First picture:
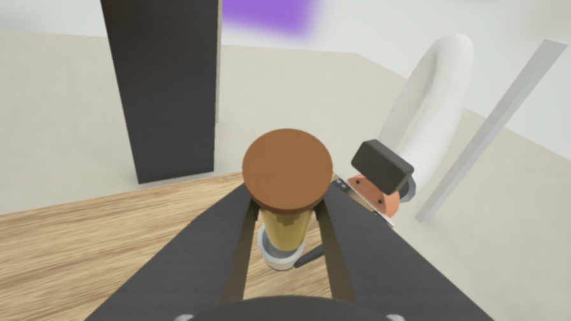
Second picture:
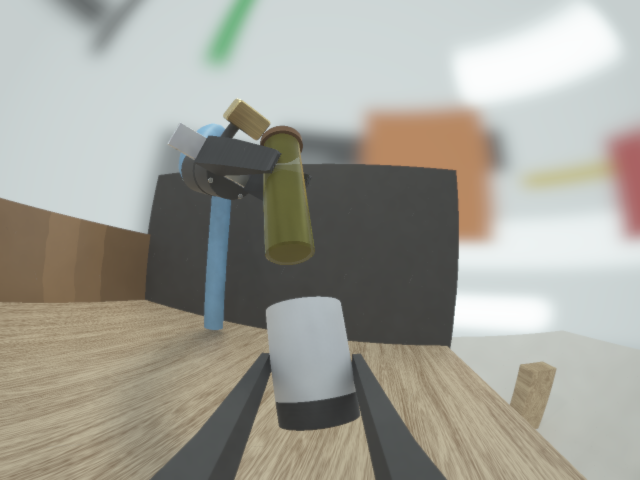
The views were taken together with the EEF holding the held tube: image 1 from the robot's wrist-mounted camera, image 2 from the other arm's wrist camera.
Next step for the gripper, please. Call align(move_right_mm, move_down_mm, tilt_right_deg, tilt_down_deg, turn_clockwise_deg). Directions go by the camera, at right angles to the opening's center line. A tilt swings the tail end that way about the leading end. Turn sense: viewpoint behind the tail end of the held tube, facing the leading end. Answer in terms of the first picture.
align(-4.1, -1.2, 0, 0, 0)
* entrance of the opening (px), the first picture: (281, 238)
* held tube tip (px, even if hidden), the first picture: (286, 230)
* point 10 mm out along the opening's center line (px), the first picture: (280, 235)
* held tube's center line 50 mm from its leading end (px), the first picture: (286, 207)
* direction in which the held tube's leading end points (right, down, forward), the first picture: [0.00, 0.48, 0.88]
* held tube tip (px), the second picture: (290, 255)
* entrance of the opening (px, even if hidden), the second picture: (303, 308)
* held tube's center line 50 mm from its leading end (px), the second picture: (284, 186)
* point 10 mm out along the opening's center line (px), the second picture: (301, 290)
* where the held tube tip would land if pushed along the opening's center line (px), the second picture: (296, 308)
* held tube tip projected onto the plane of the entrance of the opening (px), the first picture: (286, 239)
